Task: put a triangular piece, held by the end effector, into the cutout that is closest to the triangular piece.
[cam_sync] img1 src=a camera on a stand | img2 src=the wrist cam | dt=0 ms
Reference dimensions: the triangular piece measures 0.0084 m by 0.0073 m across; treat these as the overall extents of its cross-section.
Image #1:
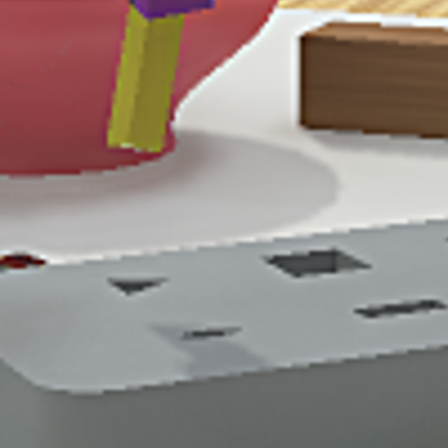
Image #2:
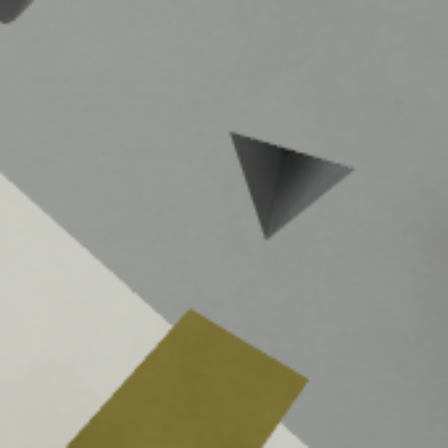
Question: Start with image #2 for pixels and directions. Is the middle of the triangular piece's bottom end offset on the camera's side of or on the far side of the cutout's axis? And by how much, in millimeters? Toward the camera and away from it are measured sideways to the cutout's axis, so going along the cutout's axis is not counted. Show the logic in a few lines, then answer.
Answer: Image #2: leading end at (238,372), cutout at (283,180)
Image #1: leading end at (131,147), cutout at (134,284)
Let g be the gap along the axis, d the offset away from image #2's camera, and s the offset to the right in image #2
s ≈ -0.2 mm
In image #2 it looks 11.8 mm out along the axis: 0.56 g + 0.83 d = 11.8
In image #1 it looks 20.1 mm out along the axis: 0.97 g + 0.15 d - 0.21 s = 20.1
Solving: g = 20.6 mm, d = 0.3 mm
So: far side, 0.3 mm

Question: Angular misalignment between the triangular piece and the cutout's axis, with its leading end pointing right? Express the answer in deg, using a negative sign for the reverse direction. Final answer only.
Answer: +18

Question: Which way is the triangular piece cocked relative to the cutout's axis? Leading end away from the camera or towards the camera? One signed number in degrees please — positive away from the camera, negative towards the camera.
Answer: 0

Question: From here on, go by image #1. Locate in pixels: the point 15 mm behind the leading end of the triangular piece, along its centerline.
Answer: (148,47)

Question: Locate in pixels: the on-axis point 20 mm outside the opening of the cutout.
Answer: (132,152)

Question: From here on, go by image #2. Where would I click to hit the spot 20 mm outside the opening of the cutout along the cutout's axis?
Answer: (244,362)

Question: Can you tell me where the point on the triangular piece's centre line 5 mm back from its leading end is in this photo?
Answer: (200,422)

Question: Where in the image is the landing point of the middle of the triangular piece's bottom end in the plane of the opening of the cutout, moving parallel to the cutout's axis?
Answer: (280,183)

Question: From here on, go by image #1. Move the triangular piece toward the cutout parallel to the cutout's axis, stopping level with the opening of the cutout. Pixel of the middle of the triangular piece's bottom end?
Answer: (133,284)
